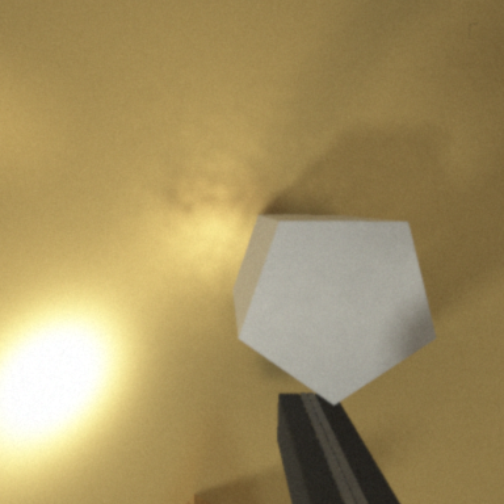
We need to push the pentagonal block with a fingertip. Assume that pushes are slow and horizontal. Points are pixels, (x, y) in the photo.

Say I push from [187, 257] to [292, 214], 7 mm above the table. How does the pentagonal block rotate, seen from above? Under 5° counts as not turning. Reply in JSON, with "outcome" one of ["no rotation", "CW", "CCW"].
{"outcome": "CW"}
